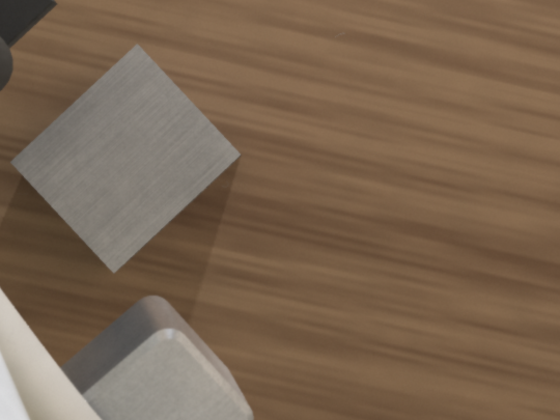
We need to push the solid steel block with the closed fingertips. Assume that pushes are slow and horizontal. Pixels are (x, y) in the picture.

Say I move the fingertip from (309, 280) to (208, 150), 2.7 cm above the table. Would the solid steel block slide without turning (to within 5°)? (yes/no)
no

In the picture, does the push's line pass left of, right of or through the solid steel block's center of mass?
Right of it

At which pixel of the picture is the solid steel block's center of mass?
(130, 158)

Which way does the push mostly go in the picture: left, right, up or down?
up
